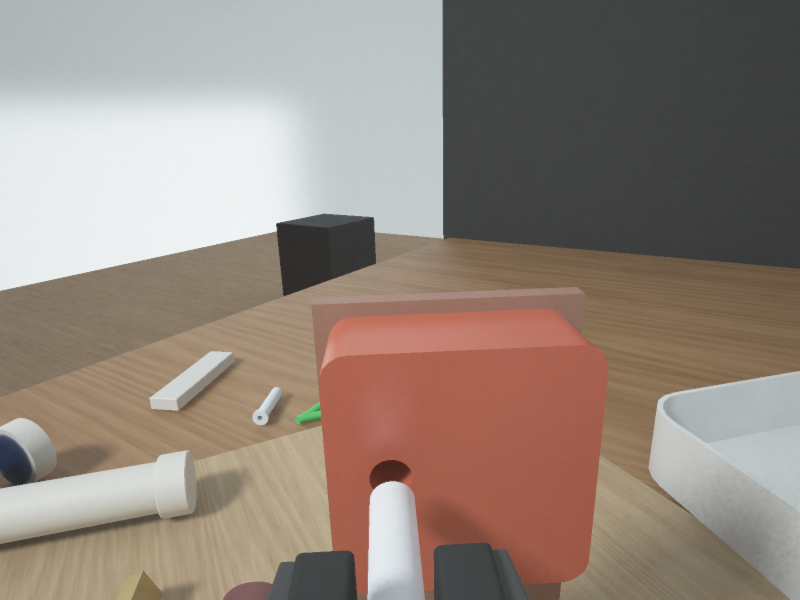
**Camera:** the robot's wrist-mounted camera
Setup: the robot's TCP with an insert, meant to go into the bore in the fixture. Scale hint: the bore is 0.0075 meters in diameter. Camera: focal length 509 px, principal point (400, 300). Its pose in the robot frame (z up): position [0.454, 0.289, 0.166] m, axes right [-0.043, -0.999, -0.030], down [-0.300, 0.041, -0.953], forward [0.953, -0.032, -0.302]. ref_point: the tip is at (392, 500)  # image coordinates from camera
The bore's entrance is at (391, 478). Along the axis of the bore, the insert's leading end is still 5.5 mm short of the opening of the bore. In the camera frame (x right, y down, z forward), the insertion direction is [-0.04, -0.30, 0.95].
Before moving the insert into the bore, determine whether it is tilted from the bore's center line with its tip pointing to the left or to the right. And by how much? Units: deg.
0°

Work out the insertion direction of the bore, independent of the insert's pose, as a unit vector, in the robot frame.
[1.00, 0.00, 0.00]

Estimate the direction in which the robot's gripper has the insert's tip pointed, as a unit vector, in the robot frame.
[1.00, 0.00, 0.00]
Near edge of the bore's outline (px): (390, 459)
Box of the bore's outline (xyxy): [369, 459, 412, 496]
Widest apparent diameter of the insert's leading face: 45 px
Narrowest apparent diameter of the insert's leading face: 37 px
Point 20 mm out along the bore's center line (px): (394, 572)
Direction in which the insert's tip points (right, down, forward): [-0.04, -0.30, 0.95]
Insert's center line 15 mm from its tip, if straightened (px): (395, 576)
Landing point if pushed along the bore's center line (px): (391, 478)
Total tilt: 0°
